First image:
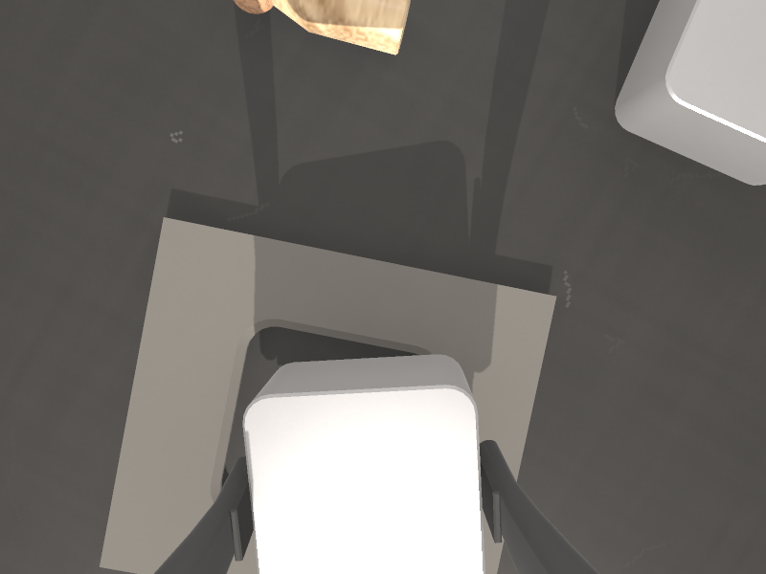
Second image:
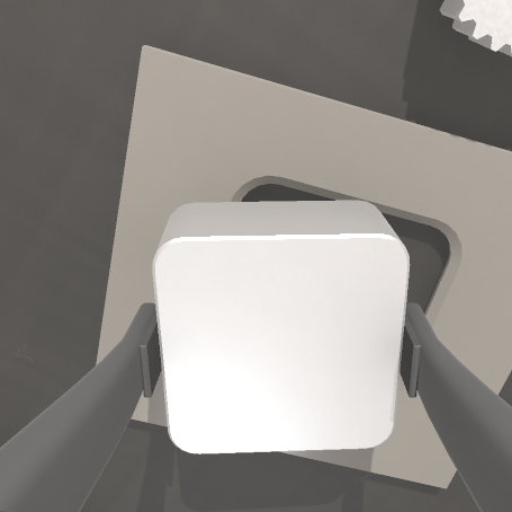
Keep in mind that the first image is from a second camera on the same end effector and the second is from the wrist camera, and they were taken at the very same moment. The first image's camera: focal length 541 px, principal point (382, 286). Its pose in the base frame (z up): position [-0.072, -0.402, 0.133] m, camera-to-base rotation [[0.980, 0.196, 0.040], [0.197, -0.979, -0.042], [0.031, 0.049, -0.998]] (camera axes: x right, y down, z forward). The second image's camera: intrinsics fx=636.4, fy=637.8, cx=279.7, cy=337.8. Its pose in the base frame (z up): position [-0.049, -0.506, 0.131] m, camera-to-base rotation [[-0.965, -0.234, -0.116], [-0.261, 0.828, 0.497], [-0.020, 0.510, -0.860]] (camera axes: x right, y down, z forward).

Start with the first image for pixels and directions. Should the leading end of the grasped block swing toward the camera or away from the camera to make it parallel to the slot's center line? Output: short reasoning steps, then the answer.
Leading end at (372, 449)
20 mm back along its center line: (366, 493)
If it were straight, that would be at (373, 485)
The difference has a component of 8.5 px away from the camera
At about 5.01 px/mm, that's 8.5 / 5.01 = 1.7 mm
Its rear end leans asin(1.7 / 20) = 5° that way, so its leading end points toward the camera
So: away
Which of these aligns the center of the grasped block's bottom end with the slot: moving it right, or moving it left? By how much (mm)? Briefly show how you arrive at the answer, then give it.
Leading end at (372, 449), slot at (328, 435)
Gap along the axis ≈ 4.3 mm
Pushed straight in, it lands at (371, 443)
Its miss has a component of 44.1 px right
Scale that way ≈ 4.17 px/mm
Offset = 44.1 / 4.17 = 10.6 mm
So: left, 10.6 mm
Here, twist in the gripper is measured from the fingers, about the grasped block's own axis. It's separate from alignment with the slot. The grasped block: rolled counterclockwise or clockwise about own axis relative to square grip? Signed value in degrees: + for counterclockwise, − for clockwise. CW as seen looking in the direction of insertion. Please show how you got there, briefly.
Across its leading end, its midline runs from (280, 454) to (464, 445)
Square in the fingers, that would run from (280, 454) to (464, 445)
So it's rolled about 0°
So: 0
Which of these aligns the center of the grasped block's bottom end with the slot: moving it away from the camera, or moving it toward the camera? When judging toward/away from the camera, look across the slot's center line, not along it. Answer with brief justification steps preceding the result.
The first image: leading end at (372, 449), slot at (328, 435)
The second image: leading end at (276, 302), slot at (323, 305)
Let g be the gap along the axis, d the offset away from the first image's camera, and s the offset to the right in the first image
s ≈ 10.6 mm
In the first image it looks 1.2 mm out along the axis: 0.32 g + 0.94 d - 0.12 s = 1.2
In the second image it looks -1.4 mm out along the axis: 0.47 g - 0.85 d - 0.23 s = -1.4
Solving: g = 4.3 mm, d = 1.2 mm
So: toward
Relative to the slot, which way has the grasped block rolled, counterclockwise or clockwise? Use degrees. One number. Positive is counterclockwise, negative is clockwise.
15
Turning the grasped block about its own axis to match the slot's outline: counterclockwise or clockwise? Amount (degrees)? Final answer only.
clockwise, 15 degrees
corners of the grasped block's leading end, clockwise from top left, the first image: (272, 365), (460, 354), (469, 532), (288, 539)
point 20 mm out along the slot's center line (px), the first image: (321, 467)
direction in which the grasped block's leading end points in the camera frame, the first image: [0.03, -0.13, 0.99]
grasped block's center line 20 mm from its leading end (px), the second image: (281, 345)
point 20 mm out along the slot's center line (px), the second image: (327, 353)
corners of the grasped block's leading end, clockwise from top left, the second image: (167, 204), (382, 201), (370, 386), (182, 391)
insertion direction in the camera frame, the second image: [0.02, -0.51, 0.86]
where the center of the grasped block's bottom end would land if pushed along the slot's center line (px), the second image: (277, 293)
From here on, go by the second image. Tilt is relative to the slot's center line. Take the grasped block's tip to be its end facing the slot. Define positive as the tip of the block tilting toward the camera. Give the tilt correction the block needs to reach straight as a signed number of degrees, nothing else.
4
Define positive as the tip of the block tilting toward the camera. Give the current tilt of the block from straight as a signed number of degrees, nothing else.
-4
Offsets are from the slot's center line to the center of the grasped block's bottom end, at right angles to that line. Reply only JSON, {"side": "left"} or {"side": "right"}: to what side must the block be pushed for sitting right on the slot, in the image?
{"side": "right"}
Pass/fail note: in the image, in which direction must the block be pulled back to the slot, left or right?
Right
